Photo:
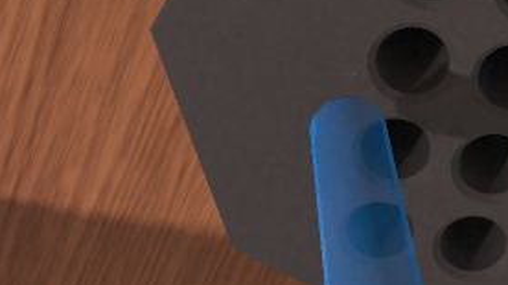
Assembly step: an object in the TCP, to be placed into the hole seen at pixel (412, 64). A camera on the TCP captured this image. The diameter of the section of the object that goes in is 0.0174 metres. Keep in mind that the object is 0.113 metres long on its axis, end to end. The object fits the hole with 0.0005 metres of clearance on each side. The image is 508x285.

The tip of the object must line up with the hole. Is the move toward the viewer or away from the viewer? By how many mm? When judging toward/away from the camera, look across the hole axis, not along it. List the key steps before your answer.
Tip at [347, 127], hole at [412, 64]
Gap along the axis ≈ 19.9 mm
Pushed straight in, it lands at [352, 87]
Its miss has a component of 27.4 px away from the viewer
Scale that way ≈ 3.63 px/mm
Offset = 27.4 / 3.63 = 7.5 mm
So: 7.5 mm toward

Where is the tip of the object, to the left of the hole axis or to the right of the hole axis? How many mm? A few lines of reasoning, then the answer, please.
Tip at [347, 127], hole at [412, 64]
Gap along the axis ≈ 19.9 mm
Pushed straight in, it lands at [352, 87]
Its miss has a component of 58.4 px to the left
Scale that way ≈ 4.07 px/mm
Offset = 58.4 / 4.07 = 14.3 mm
So: 14.3 mm left
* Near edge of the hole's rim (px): [415, 30]
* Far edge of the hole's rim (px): [410, 97]
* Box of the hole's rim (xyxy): [375, 30, 450, 97]
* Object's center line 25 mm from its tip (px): [357, 185]
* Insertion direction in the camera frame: [-0.02, -0.49, 0.87]
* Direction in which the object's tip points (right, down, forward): [-0.15, -0.50, 0.85]
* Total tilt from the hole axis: 8°
